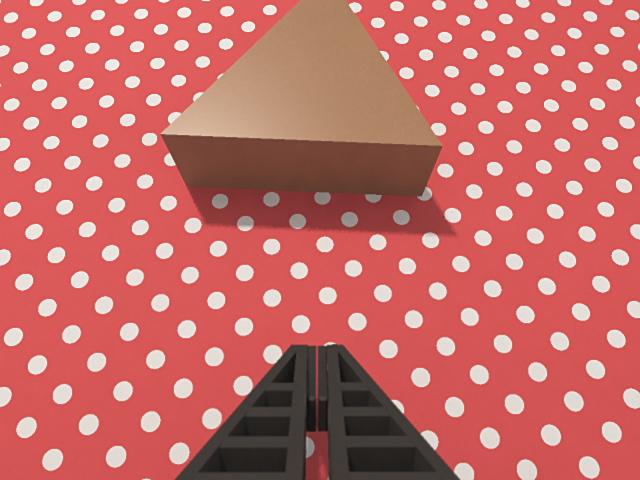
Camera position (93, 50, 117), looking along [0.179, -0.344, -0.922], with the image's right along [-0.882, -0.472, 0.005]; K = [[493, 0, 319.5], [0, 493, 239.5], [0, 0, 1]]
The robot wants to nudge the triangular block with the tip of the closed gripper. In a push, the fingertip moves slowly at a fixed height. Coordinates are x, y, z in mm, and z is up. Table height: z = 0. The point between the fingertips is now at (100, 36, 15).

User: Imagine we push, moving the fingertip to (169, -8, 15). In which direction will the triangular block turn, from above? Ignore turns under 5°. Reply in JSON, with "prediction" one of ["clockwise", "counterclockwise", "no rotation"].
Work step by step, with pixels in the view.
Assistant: The push goes from (317, 359) to (165, 83).
In the view, it goes mostly up.
The center of mass is at (311, 110). Projected to the push's height, it's at (311, 104).
The push's line passes left of the center of mass.
Pushing up, left of the center of mass, turns it clockwise.
Answer: {"prediction": "clockwise"}

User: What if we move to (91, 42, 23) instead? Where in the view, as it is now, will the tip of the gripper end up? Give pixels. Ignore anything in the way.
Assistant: (347, 407)
